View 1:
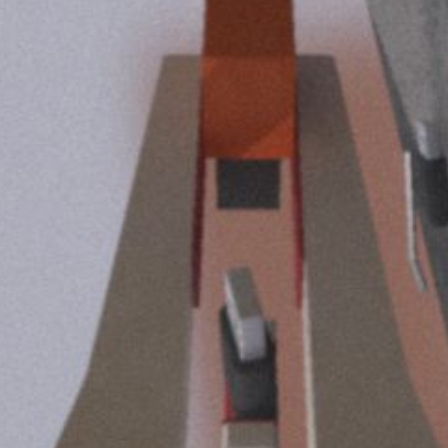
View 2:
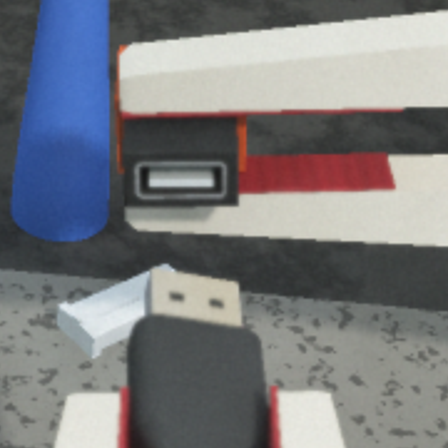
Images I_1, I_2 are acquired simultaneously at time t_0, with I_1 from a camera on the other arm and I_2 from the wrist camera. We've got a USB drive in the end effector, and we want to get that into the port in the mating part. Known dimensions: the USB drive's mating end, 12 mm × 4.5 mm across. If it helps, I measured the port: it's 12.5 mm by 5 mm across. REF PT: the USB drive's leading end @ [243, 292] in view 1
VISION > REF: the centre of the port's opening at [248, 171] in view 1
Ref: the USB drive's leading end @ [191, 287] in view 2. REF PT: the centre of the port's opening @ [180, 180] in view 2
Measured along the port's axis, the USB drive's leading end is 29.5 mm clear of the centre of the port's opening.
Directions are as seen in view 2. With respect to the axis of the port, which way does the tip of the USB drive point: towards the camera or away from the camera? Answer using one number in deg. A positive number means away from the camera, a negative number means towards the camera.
-2

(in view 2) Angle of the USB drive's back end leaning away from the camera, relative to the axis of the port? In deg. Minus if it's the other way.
+2

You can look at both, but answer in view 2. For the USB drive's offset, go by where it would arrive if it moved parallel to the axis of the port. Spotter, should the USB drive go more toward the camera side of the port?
No

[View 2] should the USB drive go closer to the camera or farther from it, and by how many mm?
farther from the camera, 1 mm

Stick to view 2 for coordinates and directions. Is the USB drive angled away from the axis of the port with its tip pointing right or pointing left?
left

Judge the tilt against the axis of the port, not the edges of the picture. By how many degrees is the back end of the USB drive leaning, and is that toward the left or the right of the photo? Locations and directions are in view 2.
2°, toward the right.

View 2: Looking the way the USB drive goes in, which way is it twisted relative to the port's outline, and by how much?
Clockwise, 14°

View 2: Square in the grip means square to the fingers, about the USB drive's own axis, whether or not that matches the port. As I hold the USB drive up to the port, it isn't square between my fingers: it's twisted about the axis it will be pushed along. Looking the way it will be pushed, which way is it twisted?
Clockwise
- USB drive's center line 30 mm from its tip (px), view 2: [199, 439]
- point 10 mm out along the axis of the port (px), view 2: [180, 215]
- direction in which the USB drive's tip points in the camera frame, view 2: [-0.04, -0.67, 0.74]
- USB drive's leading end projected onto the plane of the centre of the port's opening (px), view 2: [190, 175]
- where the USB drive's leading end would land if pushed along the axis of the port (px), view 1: [243, 178]

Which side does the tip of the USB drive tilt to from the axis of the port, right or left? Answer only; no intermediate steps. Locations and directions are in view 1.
left

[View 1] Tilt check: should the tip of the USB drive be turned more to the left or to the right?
right

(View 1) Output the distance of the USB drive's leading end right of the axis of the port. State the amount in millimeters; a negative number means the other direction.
-1

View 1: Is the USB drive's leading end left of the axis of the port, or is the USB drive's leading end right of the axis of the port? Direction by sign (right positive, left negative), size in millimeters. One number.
-1
